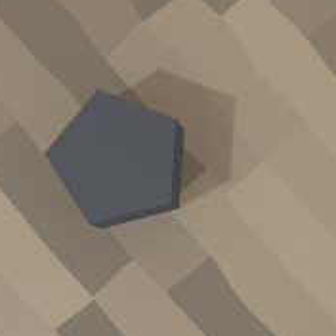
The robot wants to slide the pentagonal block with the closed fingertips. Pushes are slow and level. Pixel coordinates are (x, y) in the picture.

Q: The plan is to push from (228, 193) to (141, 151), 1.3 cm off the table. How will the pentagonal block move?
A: It slides, and turns counterclockwise by about 20° (seen from above).
